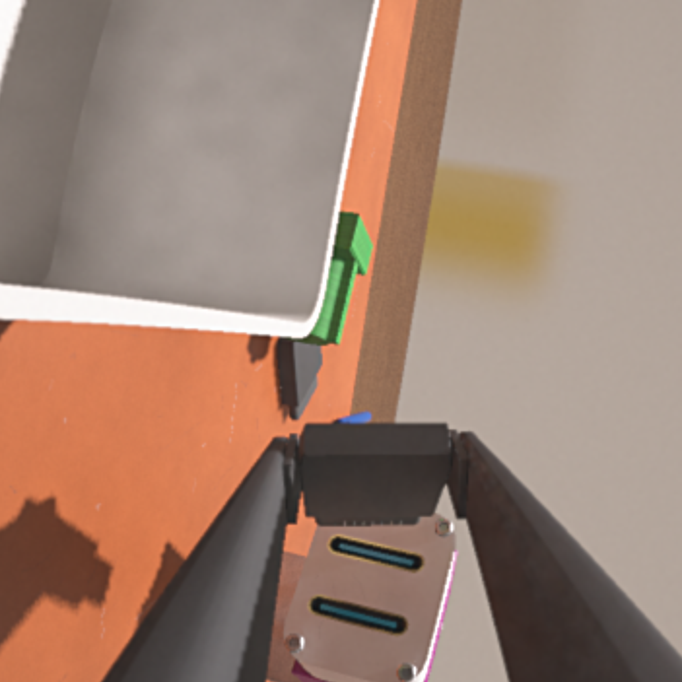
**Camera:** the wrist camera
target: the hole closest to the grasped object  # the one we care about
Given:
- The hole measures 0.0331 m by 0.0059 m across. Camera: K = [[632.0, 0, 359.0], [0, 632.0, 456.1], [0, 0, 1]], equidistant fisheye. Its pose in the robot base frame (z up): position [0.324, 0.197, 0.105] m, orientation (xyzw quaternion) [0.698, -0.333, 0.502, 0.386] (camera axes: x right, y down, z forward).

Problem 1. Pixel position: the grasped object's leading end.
(367, 518)
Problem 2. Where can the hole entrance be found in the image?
(375, 553)
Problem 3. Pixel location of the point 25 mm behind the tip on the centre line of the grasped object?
(371, 484)
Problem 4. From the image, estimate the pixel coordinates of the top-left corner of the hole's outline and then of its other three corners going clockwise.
(333, 535), (423, 556), (419, 572), (328, 550)
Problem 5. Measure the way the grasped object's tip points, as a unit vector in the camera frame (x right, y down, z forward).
[-0.03, 0.45, 0.89]
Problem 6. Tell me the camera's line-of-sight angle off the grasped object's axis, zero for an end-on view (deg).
22
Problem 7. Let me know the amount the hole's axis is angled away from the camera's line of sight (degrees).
20
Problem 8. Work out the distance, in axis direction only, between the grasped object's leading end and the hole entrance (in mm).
27.5
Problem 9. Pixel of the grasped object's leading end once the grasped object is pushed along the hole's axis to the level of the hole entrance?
(372, 549)
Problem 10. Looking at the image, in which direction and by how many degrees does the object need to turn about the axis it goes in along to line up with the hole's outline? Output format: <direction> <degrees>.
clockwise 17
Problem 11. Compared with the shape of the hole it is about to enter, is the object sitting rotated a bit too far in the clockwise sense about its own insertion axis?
No
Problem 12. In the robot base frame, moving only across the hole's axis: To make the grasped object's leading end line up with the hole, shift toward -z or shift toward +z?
+z
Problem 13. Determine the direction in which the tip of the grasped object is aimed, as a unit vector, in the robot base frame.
[0.00, -0.99, -0.11]
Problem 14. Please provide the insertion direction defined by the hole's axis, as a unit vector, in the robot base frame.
[0.00, -1.00, 0.00]
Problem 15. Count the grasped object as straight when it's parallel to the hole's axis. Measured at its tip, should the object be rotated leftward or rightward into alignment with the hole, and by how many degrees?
Rightward, 6°
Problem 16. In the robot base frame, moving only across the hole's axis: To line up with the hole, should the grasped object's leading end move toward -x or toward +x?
-x
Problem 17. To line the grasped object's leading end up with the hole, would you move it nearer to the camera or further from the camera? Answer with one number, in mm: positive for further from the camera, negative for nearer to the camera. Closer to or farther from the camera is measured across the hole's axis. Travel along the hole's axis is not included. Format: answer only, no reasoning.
-1.7
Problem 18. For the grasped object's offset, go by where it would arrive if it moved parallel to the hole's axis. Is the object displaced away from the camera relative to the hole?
Yes
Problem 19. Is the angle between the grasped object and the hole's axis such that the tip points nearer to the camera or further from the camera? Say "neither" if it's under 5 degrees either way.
neither
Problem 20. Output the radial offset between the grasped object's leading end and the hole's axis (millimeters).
1.8
